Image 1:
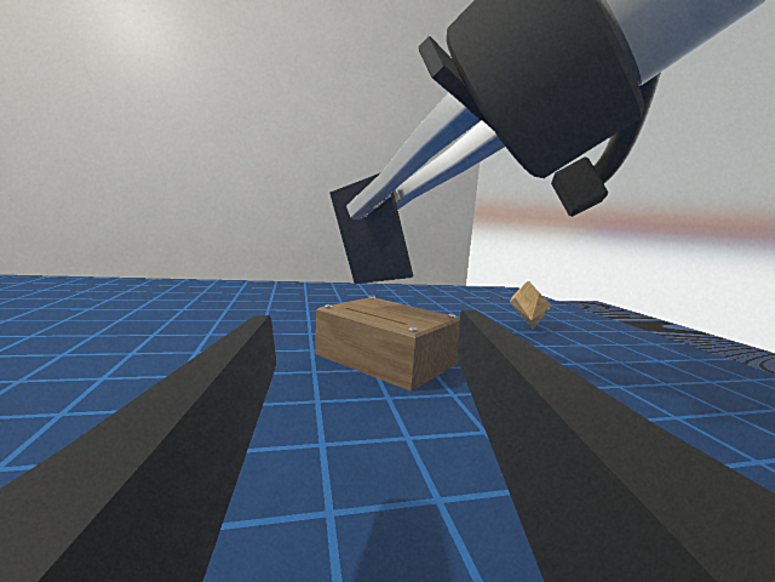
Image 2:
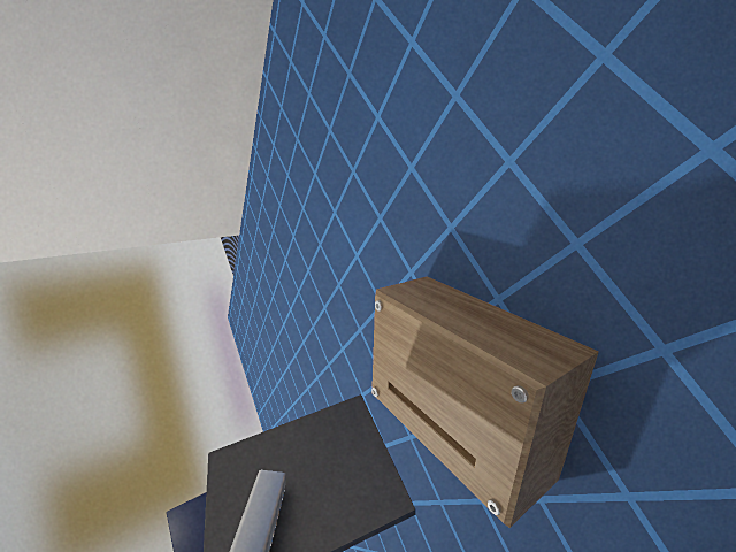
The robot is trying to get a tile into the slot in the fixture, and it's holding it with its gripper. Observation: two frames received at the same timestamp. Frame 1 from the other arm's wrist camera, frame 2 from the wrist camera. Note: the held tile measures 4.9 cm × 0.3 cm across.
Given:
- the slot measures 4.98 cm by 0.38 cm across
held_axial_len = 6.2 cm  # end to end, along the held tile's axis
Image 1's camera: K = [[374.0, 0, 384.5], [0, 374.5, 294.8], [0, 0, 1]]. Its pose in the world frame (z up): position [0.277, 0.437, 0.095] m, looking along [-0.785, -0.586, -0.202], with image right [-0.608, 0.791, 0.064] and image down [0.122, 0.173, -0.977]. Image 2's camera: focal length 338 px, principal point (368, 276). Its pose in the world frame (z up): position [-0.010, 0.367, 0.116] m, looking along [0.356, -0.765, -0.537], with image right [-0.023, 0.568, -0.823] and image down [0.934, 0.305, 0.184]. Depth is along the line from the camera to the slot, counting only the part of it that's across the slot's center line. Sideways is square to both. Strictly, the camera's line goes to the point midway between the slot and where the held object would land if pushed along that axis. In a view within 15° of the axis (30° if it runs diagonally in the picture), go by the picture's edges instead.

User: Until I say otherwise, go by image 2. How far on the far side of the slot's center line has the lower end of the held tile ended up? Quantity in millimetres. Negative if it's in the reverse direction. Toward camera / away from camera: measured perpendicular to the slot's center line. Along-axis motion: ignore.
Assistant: -2.9

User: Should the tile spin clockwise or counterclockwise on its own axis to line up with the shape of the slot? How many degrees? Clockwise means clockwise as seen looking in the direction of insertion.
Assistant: counterclockwise, 3.5°

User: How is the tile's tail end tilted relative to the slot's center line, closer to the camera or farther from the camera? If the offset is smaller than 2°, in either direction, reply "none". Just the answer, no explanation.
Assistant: farther

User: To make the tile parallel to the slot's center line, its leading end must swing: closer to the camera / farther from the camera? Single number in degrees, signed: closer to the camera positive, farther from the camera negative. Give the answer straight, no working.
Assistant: -17.0

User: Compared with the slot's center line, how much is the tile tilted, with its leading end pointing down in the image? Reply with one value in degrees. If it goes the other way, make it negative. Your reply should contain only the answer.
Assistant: 5.6

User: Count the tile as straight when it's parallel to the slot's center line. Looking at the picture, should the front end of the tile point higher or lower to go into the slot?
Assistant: higher
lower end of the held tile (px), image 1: (382, 280)
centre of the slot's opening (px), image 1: (375, 315)
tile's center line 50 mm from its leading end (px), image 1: (361, 201)
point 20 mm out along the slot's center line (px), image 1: (377, 285)
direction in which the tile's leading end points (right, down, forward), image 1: [0.25, 0.95, 0.19]
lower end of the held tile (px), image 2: (384, 444)
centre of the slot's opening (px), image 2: (425, 418)
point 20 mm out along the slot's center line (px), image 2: (386, 440)
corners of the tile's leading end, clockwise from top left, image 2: (361, 394), (415, 509), (416, 514), (362, 399)
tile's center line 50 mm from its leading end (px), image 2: (244, 505)
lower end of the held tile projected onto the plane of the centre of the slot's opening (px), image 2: (429, 418)
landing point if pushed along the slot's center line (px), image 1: (379, 315)
